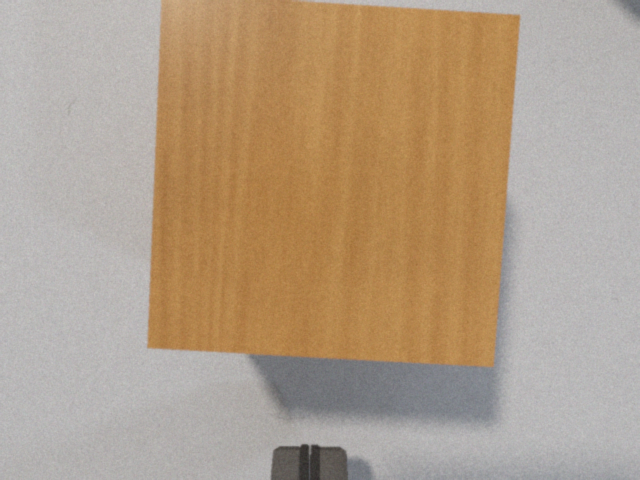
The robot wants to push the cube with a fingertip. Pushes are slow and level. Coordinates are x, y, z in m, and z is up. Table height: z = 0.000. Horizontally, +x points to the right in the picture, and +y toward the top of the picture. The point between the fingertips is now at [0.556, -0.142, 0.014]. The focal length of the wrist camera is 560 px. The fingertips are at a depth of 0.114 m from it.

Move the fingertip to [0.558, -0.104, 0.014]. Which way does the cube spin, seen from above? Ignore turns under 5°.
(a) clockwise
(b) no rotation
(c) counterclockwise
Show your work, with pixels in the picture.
The push goes from [309, 457] to [318, 275].
In the picture, it goes mostly up.
The center of mass is at [327, 189].
The push's line passes through the center of mass.
Pushing up, through the center of mass, slides it with almost no turn.
Answer: b

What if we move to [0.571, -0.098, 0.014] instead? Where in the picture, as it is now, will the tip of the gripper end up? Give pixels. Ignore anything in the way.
[380, 241]
